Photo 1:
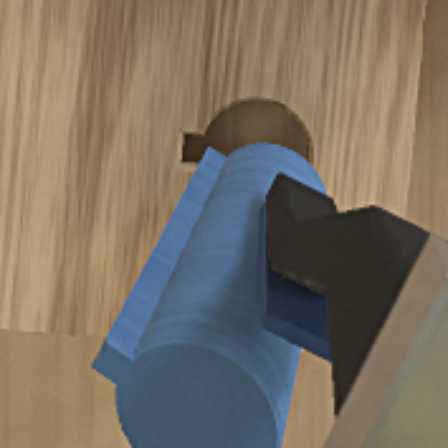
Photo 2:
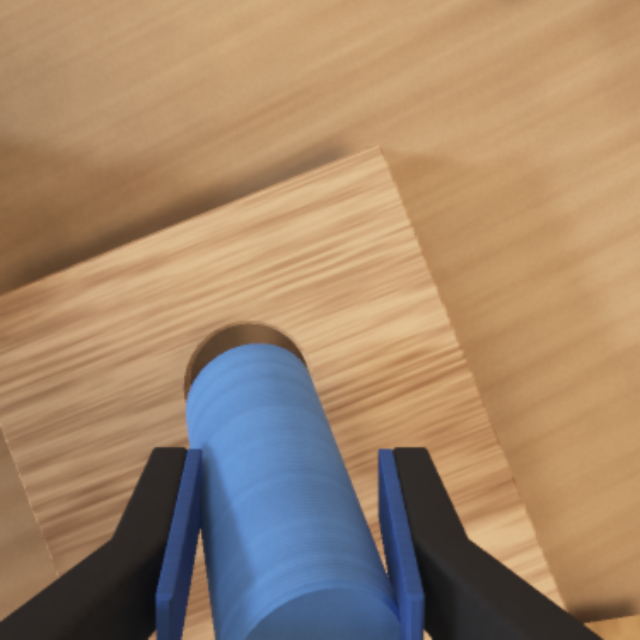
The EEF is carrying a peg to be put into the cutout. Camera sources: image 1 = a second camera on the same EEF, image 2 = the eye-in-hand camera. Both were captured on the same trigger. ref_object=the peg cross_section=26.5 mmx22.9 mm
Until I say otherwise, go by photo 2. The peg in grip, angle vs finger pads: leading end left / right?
left
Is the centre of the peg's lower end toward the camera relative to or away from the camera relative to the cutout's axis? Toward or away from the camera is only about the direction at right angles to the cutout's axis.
toward
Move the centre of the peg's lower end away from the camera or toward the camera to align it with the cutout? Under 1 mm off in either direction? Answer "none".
away
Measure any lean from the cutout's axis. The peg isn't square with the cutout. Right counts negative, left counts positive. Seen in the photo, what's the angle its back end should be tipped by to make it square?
13.9°
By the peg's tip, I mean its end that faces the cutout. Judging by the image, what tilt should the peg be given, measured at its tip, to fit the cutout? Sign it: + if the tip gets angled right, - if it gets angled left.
13.9°
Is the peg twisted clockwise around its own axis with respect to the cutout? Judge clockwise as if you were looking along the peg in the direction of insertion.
yes
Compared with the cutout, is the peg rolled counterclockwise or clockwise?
clockwise
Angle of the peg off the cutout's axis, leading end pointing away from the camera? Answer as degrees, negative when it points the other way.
-8.2
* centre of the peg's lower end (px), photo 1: (270, 197)
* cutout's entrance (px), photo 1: (254, 156)
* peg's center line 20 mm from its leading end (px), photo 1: (246, 267)
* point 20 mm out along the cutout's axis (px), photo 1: (257, 203)
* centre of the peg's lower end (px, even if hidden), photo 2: (250, 401)
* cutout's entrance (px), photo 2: (249, 387)
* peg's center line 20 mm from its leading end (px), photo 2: (271, 486)
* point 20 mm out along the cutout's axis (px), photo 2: (242, 444)
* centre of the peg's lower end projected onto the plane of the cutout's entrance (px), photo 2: (254, 368)
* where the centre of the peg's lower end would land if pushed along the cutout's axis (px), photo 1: (267, 167)
